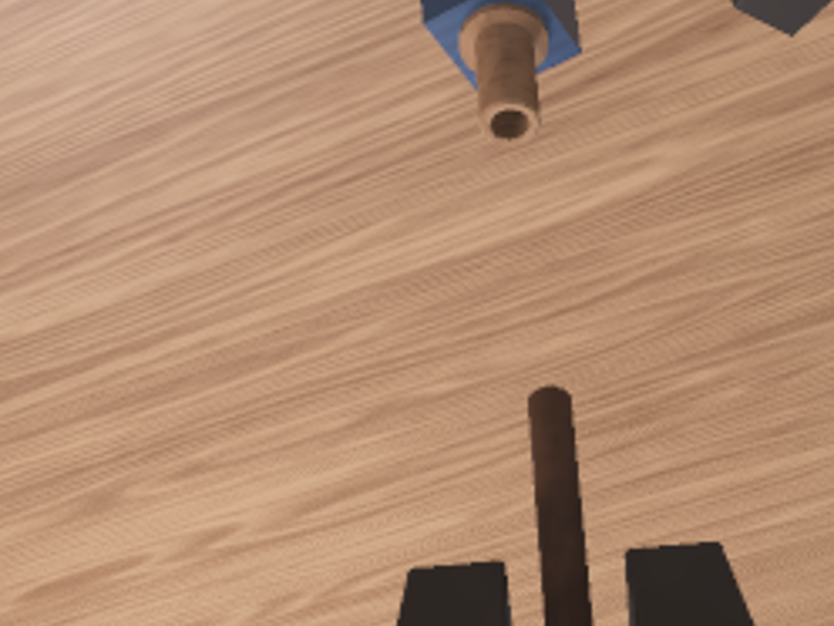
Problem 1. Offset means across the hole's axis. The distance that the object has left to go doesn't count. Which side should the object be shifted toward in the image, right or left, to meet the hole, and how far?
Left, 1.9 mm

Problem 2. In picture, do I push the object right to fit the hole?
No

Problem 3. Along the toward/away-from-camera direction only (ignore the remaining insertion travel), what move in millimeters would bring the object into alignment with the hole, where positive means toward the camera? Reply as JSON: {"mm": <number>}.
{"mm": -4.8}

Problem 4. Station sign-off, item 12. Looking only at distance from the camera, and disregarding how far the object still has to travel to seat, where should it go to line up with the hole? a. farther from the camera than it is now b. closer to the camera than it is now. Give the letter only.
a
